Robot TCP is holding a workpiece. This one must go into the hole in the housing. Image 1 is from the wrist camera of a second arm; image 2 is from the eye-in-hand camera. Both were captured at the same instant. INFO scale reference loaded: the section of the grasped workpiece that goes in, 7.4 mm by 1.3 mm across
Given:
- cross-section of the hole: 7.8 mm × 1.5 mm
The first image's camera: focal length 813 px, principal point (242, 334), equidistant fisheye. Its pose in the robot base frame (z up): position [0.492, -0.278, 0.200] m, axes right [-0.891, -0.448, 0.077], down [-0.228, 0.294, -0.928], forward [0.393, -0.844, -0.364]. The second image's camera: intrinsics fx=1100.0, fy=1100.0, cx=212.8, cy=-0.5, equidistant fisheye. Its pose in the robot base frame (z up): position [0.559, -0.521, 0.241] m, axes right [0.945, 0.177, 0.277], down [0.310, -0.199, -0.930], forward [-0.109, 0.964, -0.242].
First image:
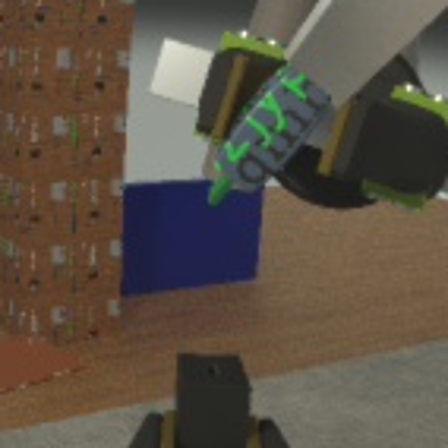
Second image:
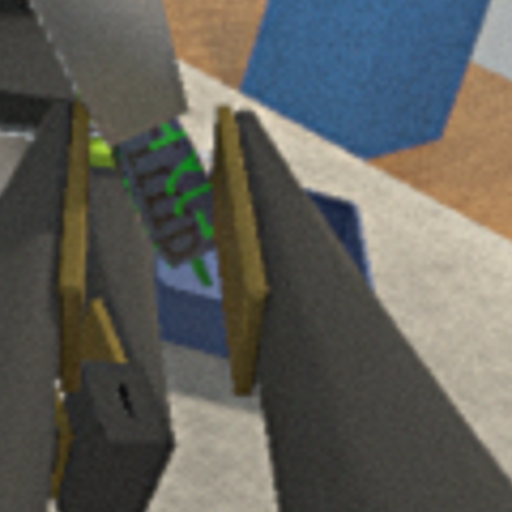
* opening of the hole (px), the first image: (212, 368)
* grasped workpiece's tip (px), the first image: (212, 198)
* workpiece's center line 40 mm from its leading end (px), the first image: (372, 6)
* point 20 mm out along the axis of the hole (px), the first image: (220, 248)
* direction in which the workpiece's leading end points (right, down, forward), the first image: [-0.62, 0.71, 0.33]
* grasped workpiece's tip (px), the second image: (201, 275)
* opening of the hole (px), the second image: (126, 400)
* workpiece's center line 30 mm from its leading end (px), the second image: (124, 79)
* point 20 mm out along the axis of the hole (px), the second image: (166, 299)
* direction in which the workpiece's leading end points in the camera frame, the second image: [0.30, 0.89, 0.34]
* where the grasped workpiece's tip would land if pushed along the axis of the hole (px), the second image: (142, 417)
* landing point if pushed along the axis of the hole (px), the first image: (202, 361)
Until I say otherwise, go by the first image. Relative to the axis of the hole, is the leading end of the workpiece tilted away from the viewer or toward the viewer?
away
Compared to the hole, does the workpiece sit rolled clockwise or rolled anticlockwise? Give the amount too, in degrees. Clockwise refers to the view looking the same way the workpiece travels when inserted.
Hard to tell from this view: probably between 24° clockwise and 3° anticlockwise. A closer look or another angle would help.
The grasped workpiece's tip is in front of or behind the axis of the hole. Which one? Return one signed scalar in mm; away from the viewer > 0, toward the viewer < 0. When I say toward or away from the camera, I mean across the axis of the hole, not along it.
3
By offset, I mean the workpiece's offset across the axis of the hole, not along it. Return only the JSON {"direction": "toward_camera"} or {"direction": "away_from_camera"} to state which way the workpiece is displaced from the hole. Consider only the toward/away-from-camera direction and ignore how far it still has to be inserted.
{"direction": "away_from_camera"}
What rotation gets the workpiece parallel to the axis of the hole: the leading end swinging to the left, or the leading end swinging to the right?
right
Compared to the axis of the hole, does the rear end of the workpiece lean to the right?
yes
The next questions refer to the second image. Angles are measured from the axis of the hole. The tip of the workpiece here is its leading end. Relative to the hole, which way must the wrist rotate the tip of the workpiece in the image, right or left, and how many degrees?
Left, 35 degrees
